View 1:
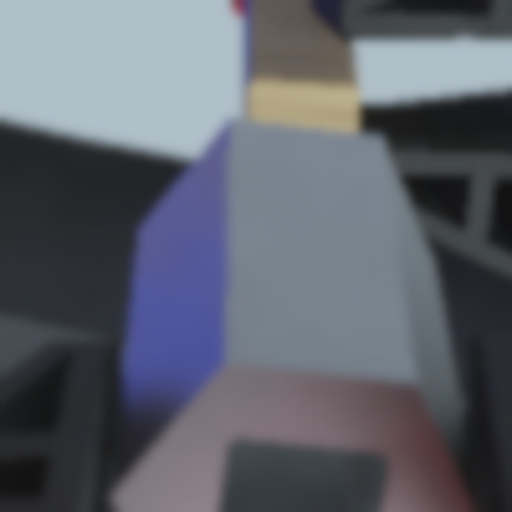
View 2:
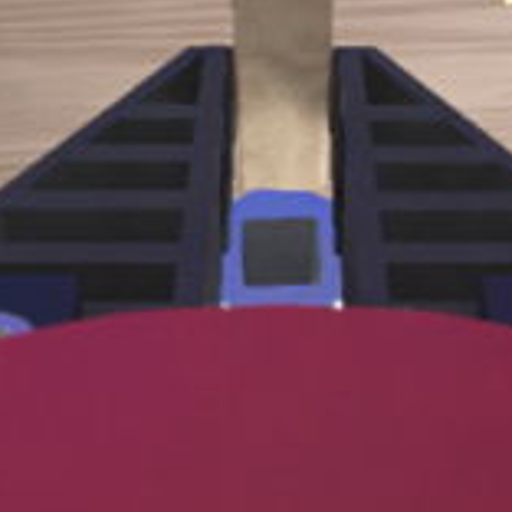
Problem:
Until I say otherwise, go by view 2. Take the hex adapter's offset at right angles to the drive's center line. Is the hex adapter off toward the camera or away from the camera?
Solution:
away from the camera
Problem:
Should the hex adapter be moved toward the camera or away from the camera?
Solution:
toward the camera
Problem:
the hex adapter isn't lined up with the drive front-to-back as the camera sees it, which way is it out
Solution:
back, away from the camera
